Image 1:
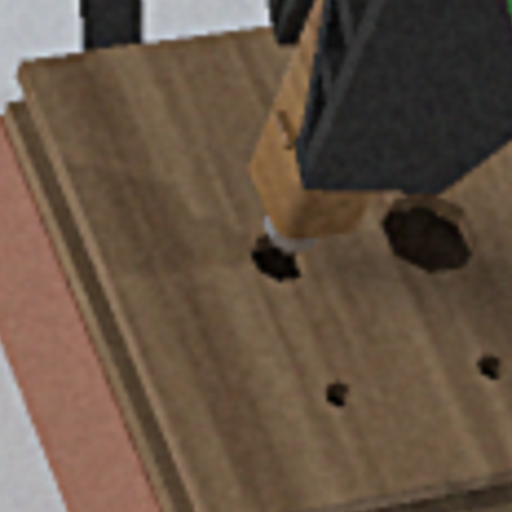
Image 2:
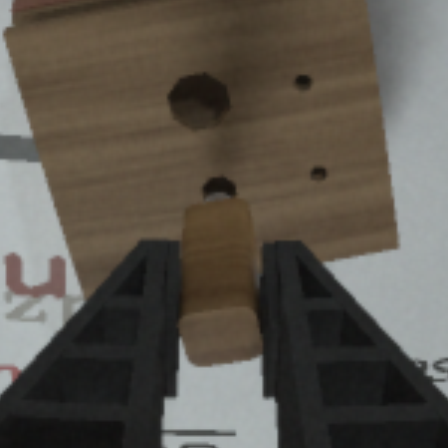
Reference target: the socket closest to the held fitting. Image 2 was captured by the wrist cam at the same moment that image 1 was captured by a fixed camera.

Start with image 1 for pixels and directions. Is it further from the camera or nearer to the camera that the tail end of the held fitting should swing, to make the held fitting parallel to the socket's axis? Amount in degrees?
0.0°
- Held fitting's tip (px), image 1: (288, 235)
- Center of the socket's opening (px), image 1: (279, 257)
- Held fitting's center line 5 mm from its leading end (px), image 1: (303, 199)
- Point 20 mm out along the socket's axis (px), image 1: (338, 114)
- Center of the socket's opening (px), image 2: (219, 191)
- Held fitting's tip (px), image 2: (219, 203)
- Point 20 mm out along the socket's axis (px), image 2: (220, 273)
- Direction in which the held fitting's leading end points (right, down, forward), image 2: [0.00, -0.33, 0.94]
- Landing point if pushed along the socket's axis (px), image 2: (219, 191)
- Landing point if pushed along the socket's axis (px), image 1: (279, 257)
